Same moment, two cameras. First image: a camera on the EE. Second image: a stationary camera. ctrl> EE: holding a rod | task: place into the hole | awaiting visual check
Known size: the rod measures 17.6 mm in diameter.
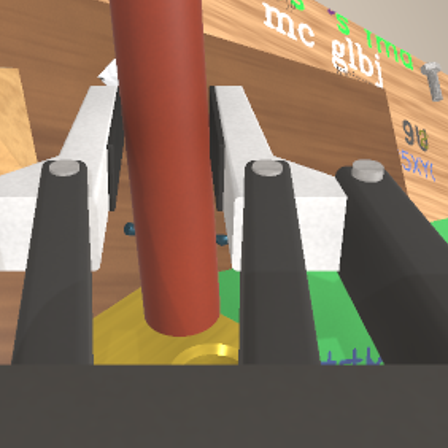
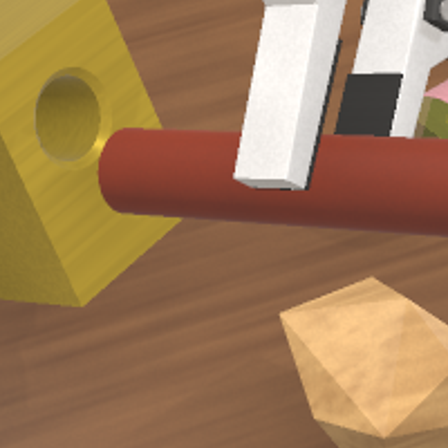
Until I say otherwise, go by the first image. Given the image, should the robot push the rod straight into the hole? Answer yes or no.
No. Swing the rod's rear end 6° right, pivoting on its tip. Move the rod 9 mm right and 8 mm to the near side. Then slide it straight in.

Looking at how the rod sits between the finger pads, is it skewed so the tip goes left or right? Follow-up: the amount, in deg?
Right, 5°
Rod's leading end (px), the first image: (182, 311)
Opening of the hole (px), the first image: (216, 375)
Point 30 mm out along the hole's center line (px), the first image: (225, 262)
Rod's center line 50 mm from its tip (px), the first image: (164, 111)
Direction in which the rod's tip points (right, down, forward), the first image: [0.08, 0.92, 0.38]
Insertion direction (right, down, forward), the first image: [-0.03, 0.93, 0.38]
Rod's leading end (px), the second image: (126, 170)
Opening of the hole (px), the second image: (73, 118)
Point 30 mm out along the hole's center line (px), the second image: (175, 117)
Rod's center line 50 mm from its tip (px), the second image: (328, 181)
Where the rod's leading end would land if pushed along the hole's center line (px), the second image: (91, 170)
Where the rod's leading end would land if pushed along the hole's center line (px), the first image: (180, 348)
